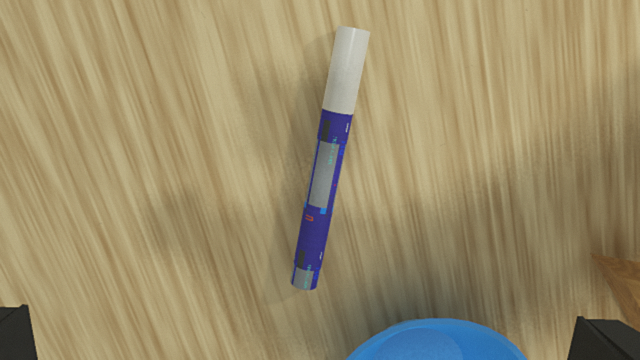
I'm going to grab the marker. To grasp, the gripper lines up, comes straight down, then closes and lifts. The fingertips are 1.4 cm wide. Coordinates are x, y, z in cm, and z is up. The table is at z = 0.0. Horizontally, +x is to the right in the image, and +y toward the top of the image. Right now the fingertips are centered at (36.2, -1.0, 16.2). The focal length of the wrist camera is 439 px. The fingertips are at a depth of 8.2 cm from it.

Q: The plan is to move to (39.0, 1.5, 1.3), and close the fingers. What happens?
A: It slips out of the fingers as they lift.
